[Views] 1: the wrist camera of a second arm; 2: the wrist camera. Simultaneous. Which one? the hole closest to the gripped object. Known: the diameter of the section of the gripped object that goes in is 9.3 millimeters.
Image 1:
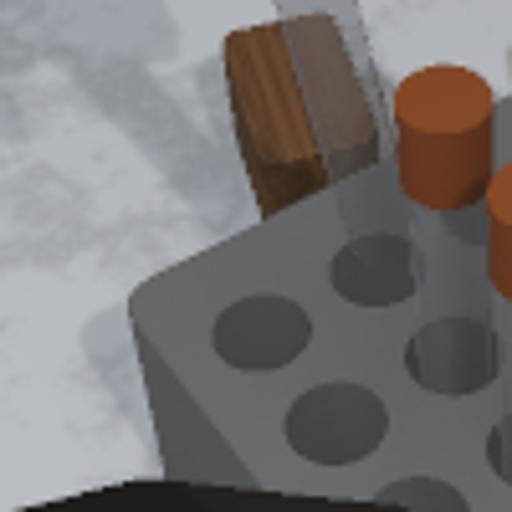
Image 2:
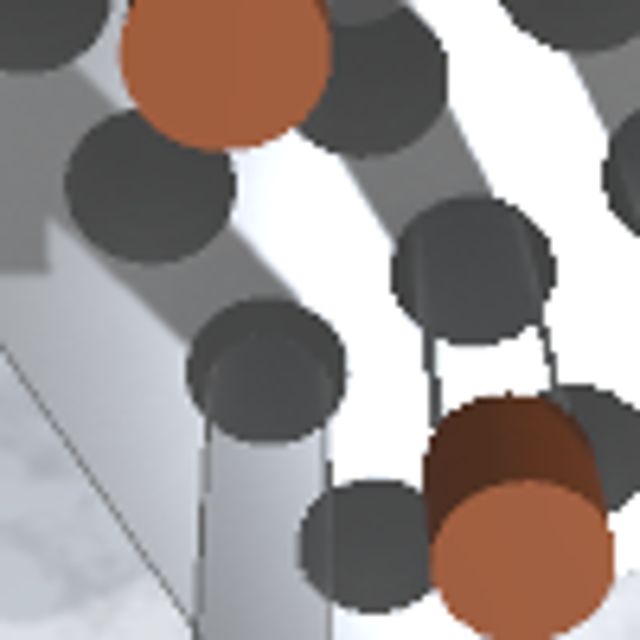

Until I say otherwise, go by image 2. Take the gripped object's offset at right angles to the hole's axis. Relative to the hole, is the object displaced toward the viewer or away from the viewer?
Toward the viewer
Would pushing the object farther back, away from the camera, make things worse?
No
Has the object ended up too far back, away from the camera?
No
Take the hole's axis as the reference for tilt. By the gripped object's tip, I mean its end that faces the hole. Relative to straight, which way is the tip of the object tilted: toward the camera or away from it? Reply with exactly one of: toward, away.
toward
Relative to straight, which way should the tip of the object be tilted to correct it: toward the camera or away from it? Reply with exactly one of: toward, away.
away
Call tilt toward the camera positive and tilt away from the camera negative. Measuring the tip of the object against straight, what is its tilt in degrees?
+8°
